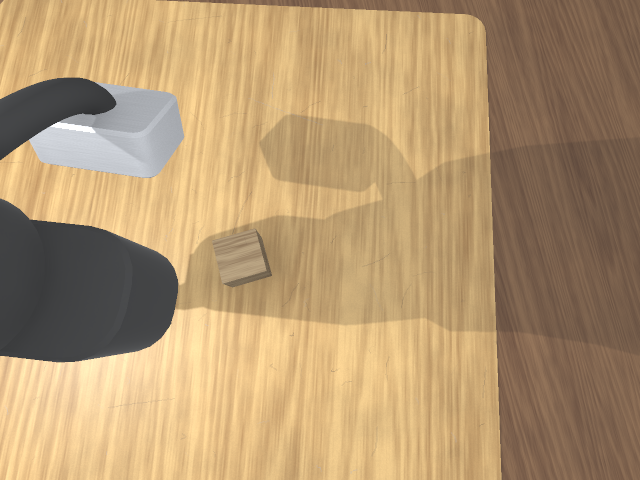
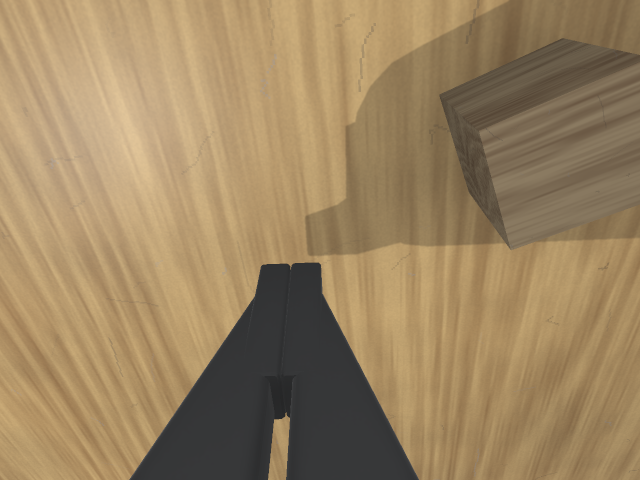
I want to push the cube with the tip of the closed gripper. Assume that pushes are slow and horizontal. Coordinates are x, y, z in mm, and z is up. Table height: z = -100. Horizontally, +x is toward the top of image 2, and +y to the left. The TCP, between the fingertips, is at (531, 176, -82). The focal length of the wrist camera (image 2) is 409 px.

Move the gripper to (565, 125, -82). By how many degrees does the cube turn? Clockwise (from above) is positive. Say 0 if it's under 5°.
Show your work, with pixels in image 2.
The push goes from (292, 283) to (510, 164).
In image 2, it goes mostly right.
The center of mass is at (537, 141). Projected to the push's height, it's at (544, 146).
The push's line passes through the center of mass.
Pushing right, through the center of mass, slides it with almost no turn.
Answer: 0

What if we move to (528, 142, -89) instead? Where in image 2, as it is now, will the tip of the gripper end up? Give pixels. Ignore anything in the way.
(410, 273)

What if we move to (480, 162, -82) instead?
(337, 403)
